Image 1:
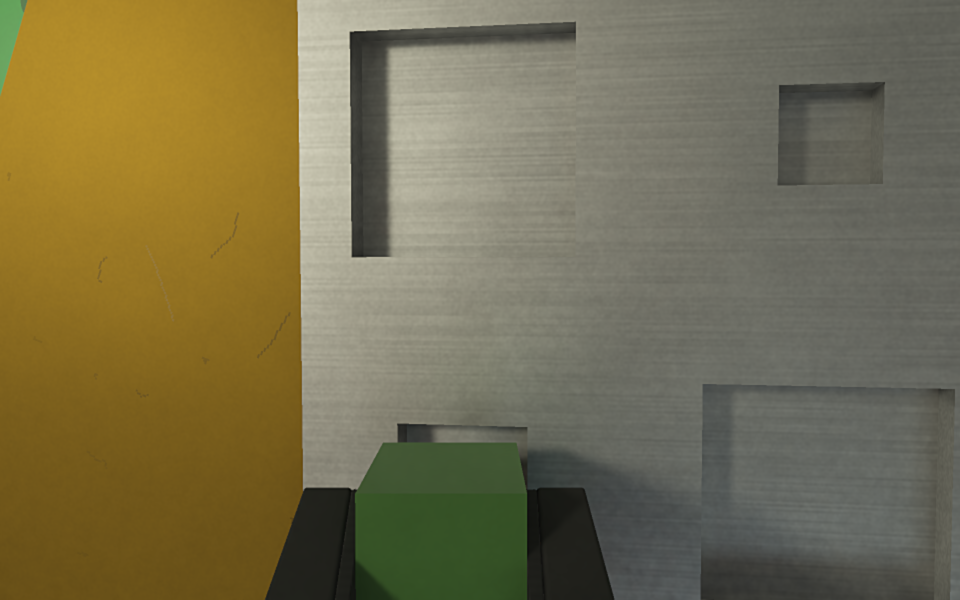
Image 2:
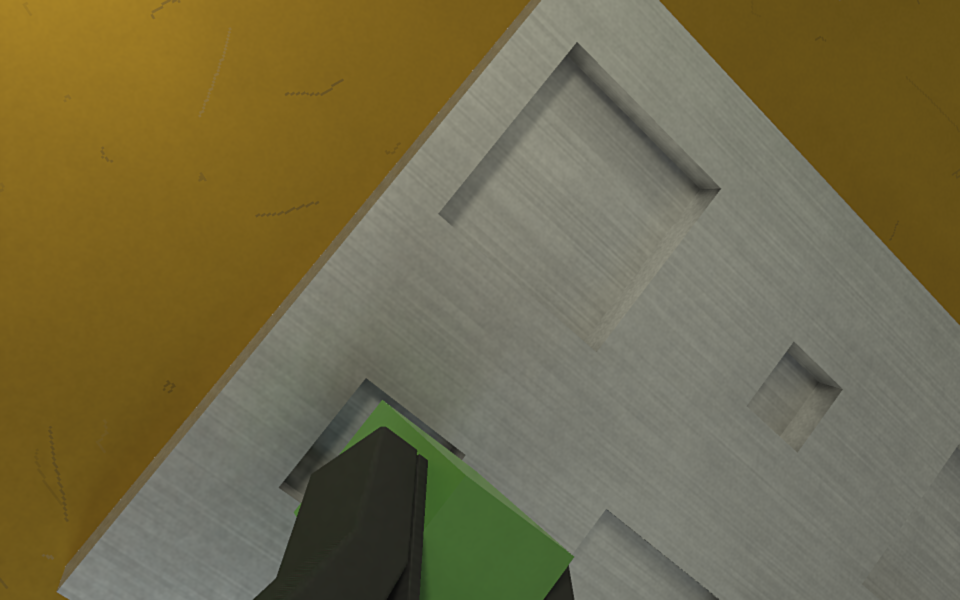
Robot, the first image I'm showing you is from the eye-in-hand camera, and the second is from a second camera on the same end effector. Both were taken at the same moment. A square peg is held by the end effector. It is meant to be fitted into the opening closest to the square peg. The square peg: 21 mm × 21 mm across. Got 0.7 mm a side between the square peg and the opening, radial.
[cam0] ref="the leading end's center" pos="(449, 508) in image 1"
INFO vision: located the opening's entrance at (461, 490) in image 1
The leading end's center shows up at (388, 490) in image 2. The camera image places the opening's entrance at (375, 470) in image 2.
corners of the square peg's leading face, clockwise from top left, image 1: (383, 442), (516, 442), (516, 574), (383, 574)
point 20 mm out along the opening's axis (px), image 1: (438, 525)
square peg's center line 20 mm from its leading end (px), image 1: (444, 549)
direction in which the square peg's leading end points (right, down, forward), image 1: [0.00, -0.04, 1.00]
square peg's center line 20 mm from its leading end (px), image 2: (437, 546)
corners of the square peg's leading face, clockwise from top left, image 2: (382, 399), (475, 470), (394, 576), (293, 512)
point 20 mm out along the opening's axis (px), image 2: (401, 509)
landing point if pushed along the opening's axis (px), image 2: (375, 470)
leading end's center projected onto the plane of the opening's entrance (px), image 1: (461, 490)
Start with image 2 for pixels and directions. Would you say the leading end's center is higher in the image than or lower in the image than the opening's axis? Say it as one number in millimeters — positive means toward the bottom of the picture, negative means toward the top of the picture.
0
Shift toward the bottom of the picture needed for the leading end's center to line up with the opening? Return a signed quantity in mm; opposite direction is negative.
0
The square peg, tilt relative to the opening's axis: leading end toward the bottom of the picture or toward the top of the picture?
up
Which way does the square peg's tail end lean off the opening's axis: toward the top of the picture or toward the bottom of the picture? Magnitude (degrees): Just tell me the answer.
5 deg down
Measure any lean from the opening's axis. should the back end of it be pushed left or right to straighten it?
left
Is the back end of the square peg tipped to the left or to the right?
right
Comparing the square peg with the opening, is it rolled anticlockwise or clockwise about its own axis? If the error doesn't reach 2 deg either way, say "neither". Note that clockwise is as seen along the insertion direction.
neither
